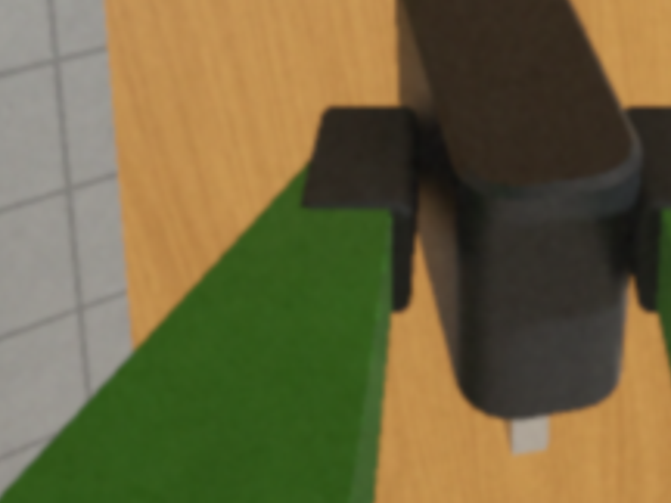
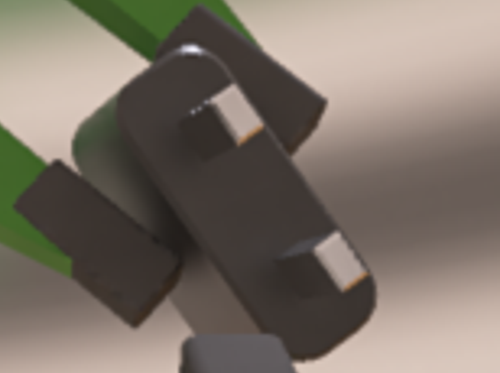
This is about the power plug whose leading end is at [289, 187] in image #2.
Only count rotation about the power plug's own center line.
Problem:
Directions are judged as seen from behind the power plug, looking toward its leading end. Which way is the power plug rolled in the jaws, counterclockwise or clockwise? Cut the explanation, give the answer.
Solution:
Counterclockwise
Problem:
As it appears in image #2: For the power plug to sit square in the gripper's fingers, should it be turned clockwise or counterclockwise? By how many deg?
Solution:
12 degrees counterclockwise
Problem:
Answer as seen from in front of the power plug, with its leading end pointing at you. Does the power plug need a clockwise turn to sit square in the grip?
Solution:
No
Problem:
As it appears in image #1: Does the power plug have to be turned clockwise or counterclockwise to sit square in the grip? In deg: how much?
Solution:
12 degrees clockwise
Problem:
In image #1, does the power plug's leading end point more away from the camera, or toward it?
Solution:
Away
